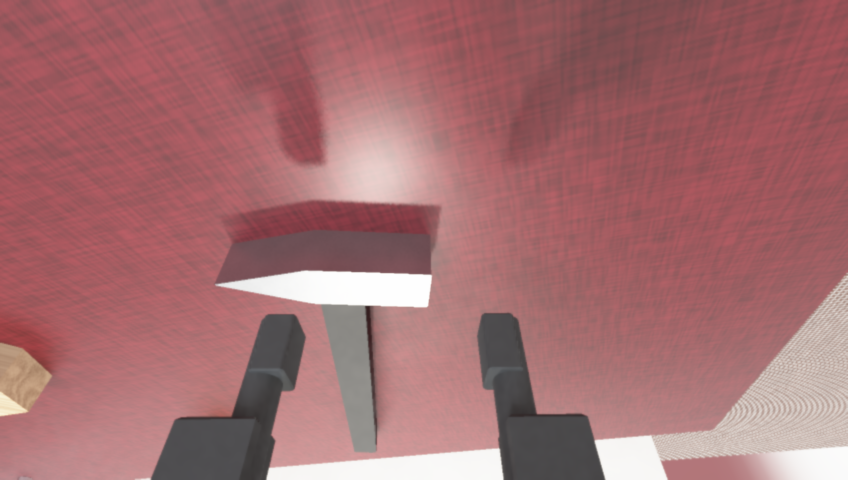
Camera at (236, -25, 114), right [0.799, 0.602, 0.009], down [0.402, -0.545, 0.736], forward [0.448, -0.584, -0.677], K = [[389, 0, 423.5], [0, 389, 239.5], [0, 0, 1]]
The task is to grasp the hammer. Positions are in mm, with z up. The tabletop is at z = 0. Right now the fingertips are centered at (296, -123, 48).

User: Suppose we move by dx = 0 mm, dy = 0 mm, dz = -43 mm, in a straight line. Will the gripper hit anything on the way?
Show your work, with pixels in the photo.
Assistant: Path of the gripper's tip: (390, 325) to (395, 232)
Height above the table: 48 mm to 5 mm
After 27 mm, a finger hits the hammer at (296, 276).
Answer: Yes.

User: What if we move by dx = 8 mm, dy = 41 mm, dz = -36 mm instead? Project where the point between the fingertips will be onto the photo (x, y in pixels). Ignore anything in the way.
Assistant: (481, 190)

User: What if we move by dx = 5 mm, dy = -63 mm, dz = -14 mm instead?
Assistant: (325, 360)
